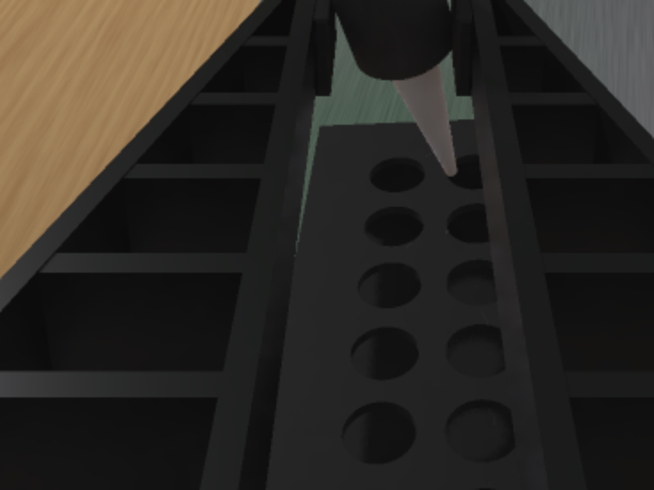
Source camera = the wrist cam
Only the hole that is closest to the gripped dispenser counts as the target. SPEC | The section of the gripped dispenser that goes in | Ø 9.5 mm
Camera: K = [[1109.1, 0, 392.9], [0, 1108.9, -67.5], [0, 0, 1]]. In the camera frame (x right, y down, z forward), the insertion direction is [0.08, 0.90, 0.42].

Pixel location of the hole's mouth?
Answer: (482, 430)

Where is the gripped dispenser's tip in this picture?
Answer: (451, 171)

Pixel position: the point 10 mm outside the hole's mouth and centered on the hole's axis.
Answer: (479, 392)

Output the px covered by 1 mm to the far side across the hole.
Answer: 4.3

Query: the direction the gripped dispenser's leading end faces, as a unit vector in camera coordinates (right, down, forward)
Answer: [0.28, 0.80, 0.53]

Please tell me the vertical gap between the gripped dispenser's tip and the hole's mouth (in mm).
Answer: 58.7 mm

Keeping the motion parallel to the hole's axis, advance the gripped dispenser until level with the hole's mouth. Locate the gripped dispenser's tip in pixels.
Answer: (470, 416)

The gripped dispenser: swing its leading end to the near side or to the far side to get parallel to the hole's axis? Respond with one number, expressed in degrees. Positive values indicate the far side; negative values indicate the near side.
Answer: -8

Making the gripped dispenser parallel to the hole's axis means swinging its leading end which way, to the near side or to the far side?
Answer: Near side

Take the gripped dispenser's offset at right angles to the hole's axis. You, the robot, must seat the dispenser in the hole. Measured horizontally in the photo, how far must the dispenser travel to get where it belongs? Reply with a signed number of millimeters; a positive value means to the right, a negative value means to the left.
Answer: +2.1 mm

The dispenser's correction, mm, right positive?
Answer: 2.1 mm

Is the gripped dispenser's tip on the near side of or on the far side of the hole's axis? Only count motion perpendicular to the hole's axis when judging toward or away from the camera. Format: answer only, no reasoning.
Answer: Far side

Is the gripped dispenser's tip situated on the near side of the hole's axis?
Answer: No

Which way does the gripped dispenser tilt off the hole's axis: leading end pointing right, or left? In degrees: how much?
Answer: Right, 11°

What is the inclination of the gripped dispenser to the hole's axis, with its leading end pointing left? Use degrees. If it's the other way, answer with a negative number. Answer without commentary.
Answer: -11

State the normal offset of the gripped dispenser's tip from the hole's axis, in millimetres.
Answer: 3.9 mm
